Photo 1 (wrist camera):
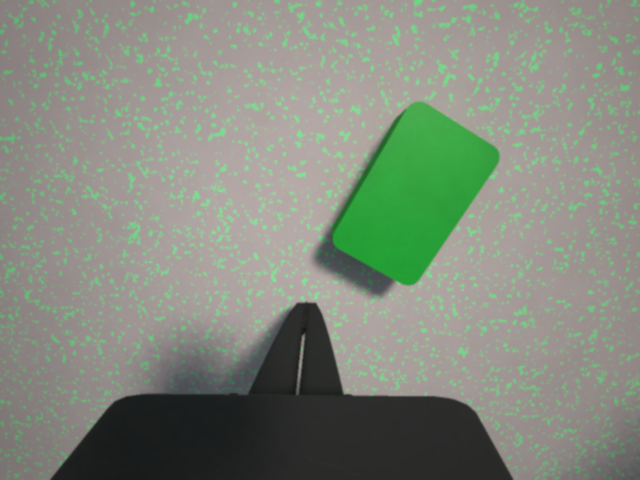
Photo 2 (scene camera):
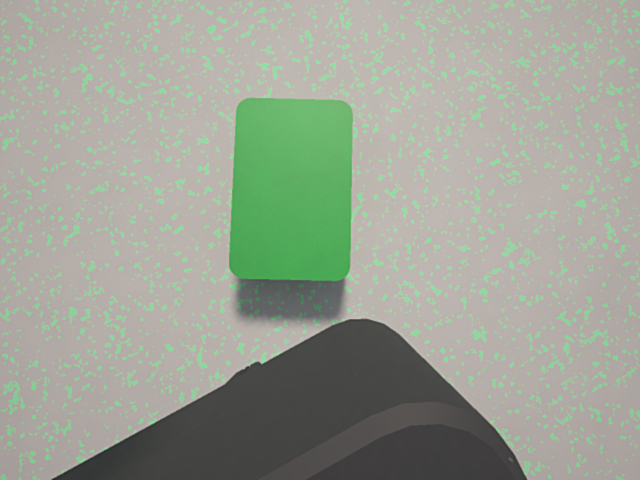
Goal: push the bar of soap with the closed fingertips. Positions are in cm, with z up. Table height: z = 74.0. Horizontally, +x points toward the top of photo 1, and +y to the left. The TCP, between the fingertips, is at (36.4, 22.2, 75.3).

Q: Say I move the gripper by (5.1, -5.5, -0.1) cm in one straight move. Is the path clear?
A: No

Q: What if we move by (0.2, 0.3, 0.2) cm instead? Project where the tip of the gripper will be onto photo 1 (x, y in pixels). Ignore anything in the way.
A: (300, 302)

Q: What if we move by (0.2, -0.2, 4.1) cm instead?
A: (304, 343)
